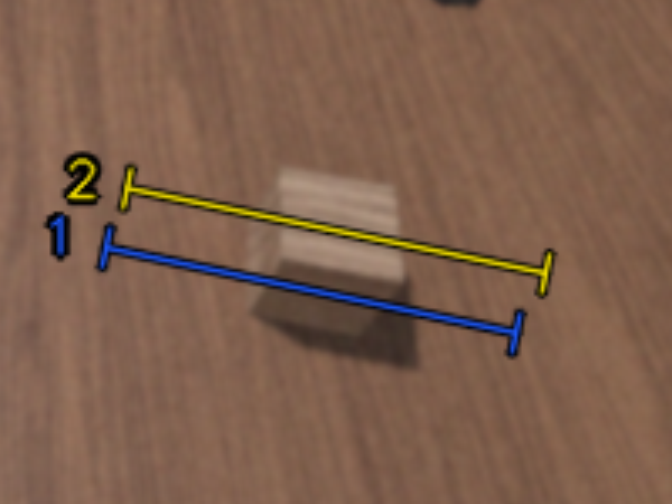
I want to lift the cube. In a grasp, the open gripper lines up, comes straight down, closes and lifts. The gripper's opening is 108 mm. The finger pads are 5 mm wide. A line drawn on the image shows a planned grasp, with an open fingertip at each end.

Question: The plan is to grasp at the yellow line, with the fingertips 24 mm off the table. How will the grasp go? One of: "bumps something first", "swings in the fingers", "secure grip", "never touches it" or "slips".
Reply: secure grip
